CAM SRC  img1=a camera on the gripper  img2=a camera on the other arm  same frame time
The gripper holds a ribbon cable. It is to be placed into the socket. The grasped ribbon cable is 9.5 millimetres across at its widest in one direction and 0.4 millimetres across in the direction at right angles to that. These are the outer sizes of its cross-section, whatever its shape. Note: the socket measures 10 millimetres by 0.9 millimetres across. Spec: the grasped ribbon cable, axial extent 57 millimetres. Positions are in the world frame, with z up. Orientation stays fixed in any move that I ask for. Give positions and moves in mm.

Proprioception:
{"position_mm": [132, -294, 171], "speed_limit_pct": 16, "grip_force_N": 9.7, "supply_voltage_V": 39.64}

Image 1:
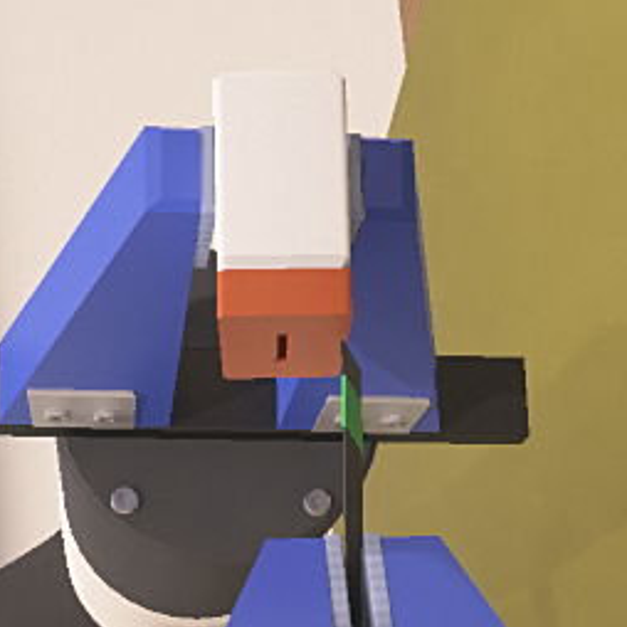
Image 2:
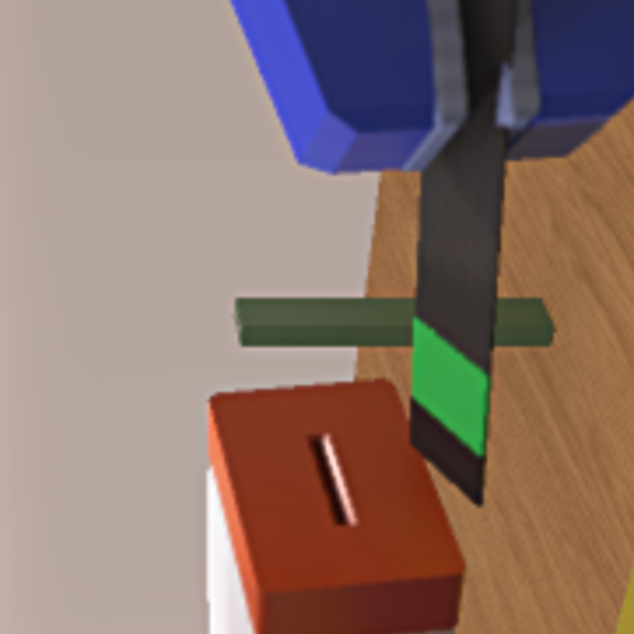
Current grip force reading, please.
9.7 N

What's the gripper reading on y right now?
-294 mm
